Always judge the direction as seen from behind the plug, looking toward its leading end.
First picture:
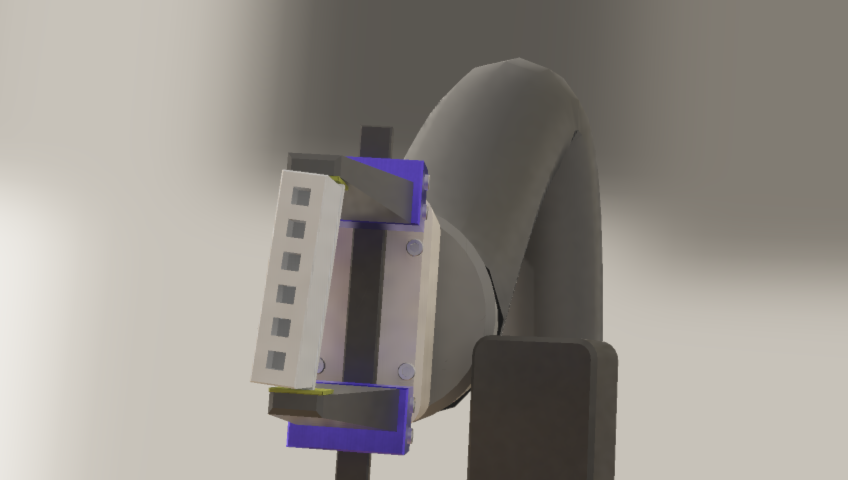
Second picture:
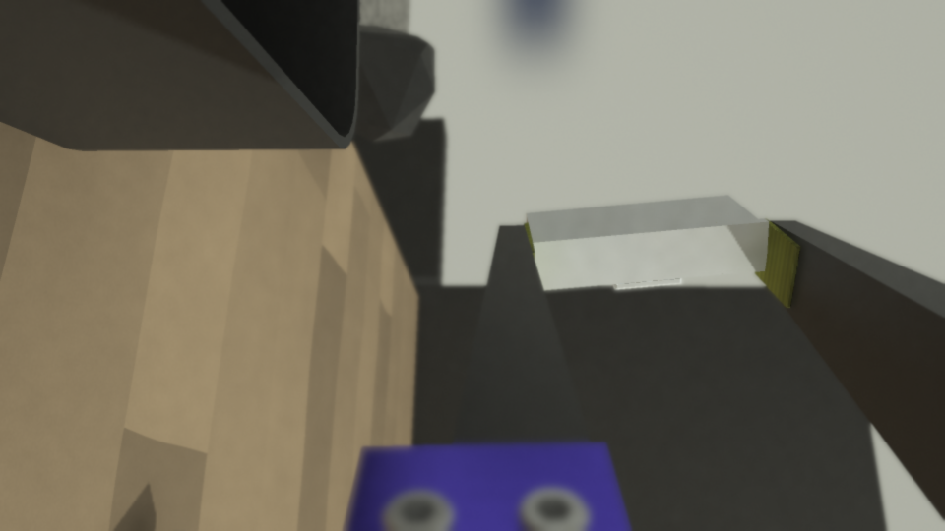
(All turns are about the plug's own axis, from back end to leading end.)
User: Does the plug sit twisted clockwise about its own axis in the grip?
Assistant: no
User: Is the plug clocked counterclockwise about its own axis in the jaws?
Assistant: yes
